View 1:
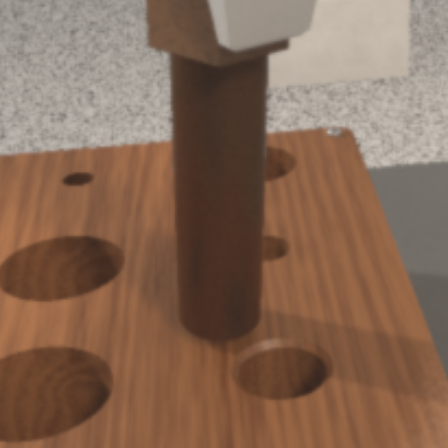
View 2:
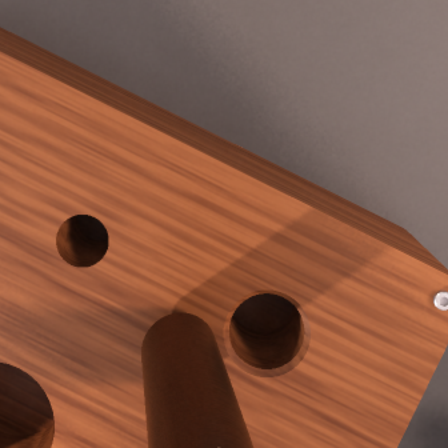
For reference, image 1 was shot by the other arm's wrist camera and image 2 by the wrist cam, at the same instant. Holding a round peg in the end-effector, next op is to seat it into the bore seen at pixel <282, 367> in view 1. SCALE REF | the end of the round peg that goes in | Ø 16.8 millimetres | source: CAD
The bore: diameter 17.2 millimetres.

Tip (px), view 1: (219, 313)
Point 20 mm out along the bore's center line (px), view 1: (276, 278)
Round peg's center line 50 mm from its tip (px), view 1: (219, 93)
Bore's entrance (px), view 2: (267, 333)
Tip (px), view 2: (179, 350)
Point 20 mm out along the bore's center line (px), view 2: (273, 375)
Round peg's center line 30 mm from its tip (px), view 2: (194, 421)
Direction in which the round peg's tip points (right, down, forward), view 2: [-0.15, 0.02, 0.99]
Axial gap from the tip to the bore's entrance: 0.003 m
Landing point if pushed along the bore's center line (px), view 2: (180, 345)
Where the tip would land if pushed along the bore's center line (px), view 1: (221, 325)

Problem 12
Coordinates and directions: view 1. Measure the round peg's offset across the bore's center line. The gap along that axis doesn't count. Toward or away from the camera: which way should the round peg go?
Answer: Toward the camera

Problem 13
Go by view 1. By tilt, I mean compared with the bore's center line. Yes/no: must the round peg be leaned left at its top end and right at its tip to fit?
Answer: yes

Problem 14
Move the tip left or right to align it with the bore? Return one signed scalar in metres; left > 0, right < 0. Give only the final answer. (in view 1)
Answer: -0.011

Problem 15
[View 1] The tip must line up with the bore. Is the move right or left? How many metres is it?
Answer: Right, 0.011 m

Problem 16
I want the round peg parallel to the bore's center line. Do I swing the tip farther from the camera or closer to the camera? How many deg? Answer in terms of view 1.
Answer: Closer, 8°

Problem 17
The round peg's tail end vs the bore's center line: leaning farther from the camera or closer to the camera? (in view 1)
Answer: Closer
